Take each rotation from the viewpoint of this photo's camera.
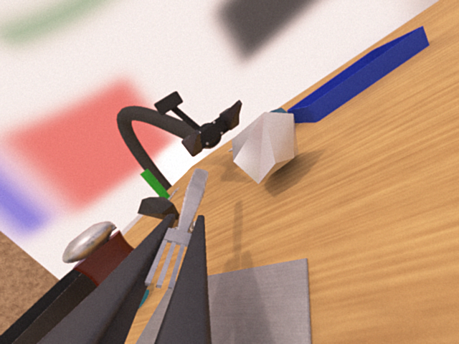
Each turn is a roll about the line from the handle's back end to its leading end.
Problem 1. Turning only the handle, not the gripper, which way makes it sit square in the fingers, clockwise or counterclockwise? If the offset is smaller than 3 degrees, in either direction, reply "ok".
Counterclockwise

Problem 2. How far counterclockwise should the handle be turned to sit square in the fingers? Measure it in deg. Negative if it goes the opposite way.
+16.8

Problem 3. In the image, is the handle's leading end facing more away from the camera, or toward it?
Away
